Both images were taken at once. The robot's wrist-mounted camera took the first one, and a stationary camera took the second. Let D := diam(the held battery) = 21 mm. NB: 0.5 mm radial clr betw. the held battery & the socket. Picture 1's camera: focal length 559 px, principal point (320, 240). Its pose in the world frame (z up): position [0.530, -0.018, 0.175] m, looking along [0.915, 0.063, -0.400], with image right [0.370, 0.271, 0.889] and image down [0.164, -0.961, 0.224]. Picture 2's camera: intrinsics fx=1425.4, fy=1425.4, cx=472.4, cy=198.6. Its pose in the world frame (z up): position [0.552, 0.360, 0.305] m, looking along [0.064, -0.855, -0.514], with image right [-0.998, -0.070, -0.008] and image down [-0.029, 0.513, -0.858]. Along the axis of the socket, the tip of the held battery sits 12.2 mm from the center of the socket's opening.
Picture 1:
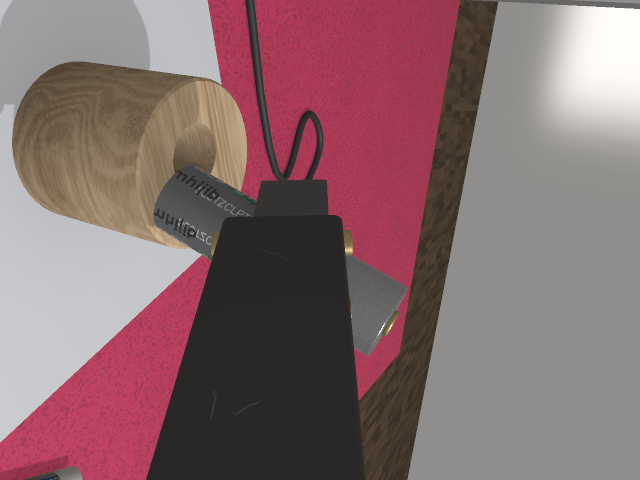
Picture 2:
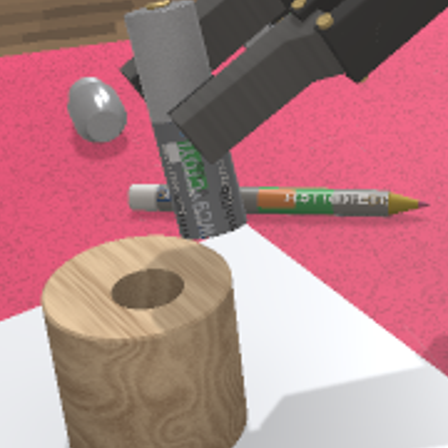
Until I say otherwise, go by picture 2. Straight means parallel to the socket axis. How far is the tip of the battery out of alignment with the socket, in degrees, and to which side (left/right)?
6 degrees, right

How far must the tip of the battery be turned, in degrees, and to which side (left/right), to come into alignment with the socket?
6 degrees, left

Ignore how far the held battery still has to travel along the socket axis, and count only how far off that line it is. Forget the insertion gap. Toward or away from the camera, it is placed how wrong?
Too far away from the camera

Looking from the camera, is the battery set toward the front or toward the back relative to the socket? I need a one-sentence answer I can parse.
It is set toward the back.

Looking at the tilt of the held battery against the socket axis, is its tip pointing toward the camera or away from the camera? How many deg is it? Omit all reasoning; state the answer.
Toward, 18°

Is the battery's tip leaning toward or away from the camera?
It's leaning toward the camera.

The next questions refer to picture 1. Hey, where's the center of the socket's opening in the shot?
(195, 156)

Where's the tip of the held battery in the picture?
(177, 196)

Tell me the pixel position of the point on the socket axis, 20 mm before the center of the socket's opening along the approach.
(246, 166)

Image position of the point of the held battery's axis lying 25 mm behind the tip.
(248, 238)

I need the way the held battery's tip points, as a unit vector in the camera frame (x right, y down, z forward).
[-0.85, -0.49, 0.21]

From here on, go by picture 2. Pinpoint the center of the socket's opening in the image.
(147, 288)

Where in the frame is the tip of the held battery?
(214, 229)

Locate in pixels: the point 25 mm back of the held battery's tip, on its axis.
(194, 152)

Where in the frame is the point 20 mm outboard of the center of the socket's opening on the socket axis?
(139, 233)

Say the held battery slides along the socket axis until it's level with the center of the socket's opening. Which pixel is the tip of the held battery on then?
(218, 261)

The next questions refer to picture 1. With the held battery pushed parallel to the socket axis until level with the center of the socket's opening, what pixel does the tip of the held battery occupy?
(145, 189)
